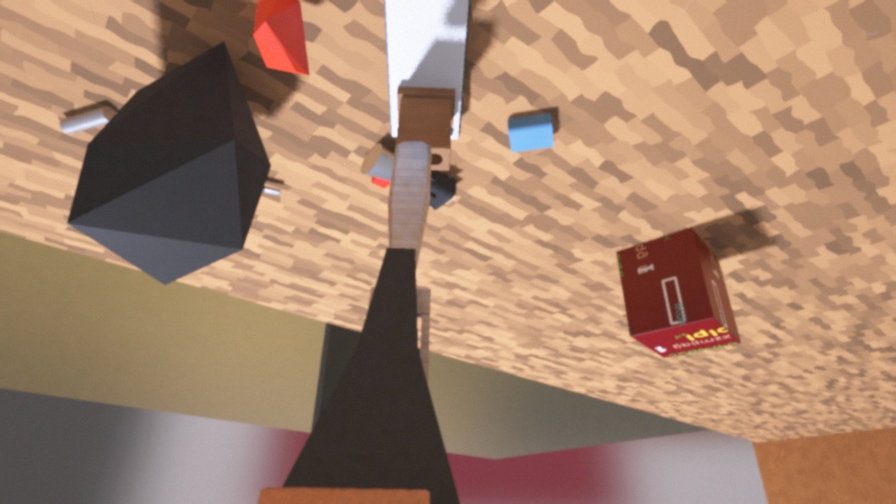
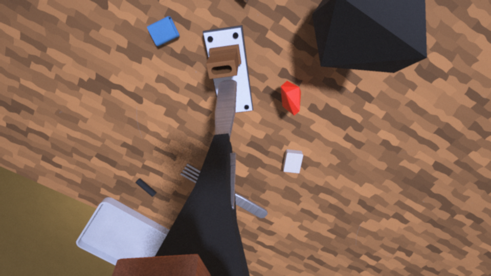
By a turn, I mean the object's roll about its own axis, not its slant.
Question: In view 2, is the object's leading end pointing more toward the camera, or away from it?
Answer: Away

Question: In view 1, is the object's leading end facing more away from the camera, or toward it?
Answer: Away
